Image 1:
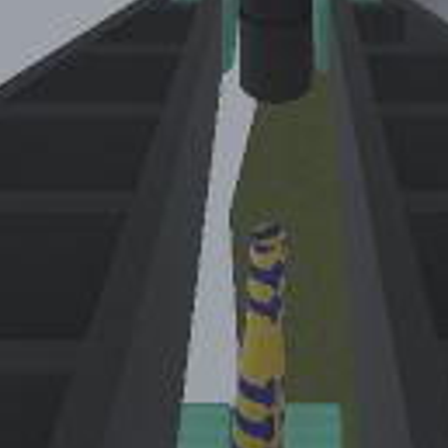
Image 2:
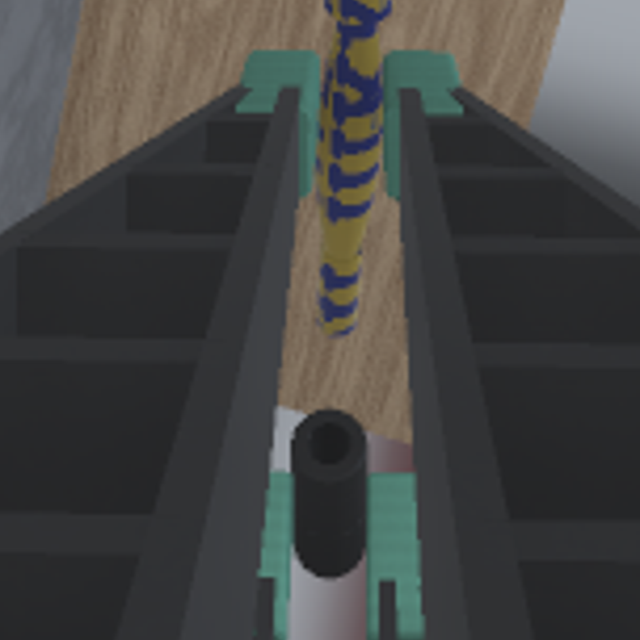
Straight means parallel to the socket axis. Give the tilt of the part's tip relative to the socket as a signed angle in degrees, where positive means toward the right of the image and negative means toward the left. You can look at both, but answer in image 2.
-3°

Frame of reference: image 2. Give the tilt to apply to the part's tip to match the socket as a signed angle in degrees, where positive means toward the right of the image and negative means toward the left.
+3°

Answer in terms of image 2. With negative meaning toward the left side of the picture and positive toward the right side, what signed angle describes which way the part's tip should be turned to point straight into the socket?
+3°

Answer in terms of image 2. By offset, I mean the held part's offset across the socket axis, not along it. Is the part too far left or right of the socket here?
right
